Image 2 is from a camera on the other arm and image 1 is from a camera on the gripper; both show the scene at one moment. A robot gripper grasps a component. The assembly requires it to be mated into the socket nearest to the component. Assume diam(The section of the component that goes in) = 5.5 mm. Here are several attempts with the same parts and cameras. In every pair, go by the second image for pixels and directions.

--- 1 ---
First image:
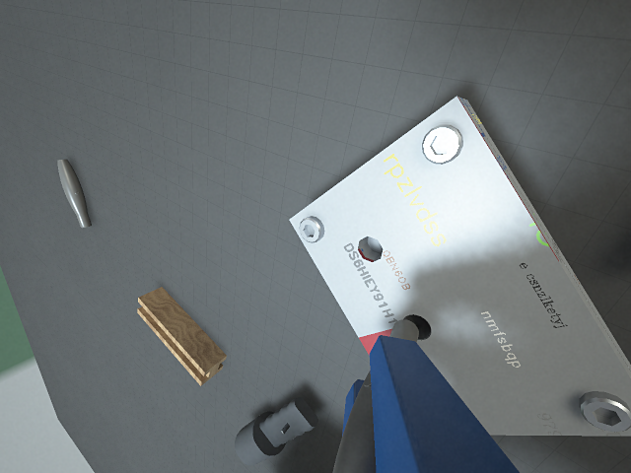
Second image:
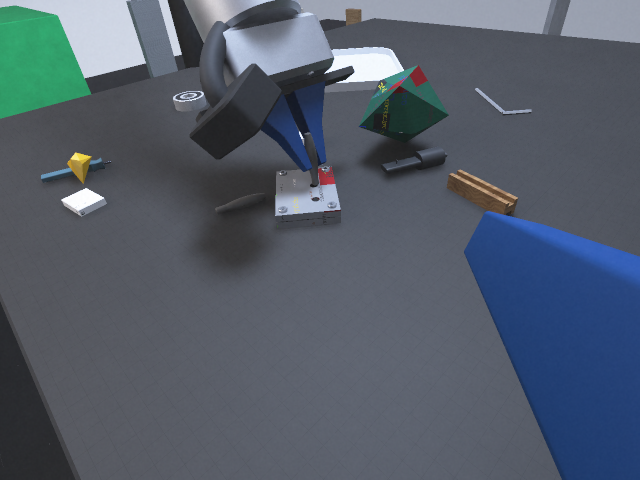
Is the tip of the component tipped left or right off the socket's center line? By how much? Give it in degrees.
4° right

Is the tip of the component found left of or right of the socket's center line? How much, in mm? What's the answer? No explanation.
1.5 mm right

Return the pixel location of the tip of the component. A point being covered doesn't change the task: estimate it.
(315, 183)

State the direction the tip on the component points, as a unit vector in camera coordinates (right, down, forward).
[0.14, 0.83, 0.54]

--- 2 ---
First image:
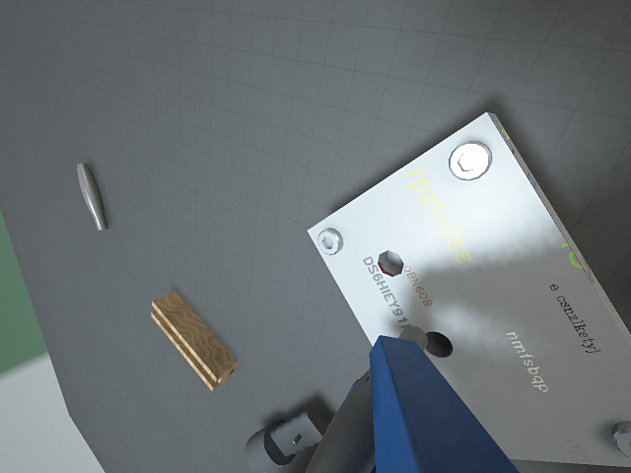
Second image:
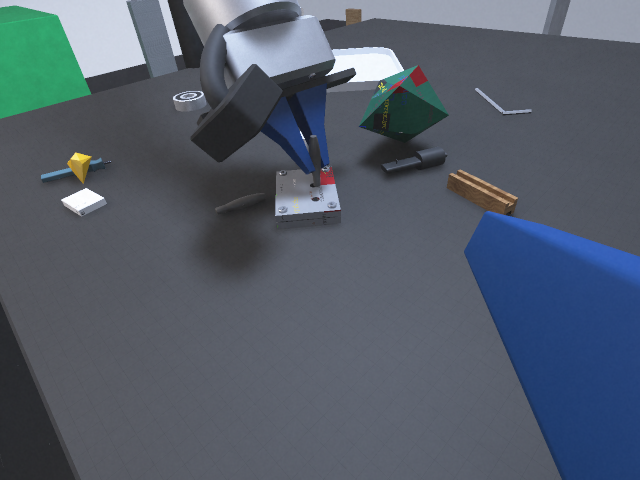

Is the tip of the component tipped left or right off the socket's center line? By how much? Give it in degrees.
0°

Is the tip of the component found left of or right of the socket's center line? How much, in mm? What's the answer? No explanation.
2.5 mm right

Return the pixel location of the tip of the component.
(317, 185)

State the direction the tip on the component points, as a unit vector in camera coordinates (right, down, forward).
[0.06, 0.78, 0.62]
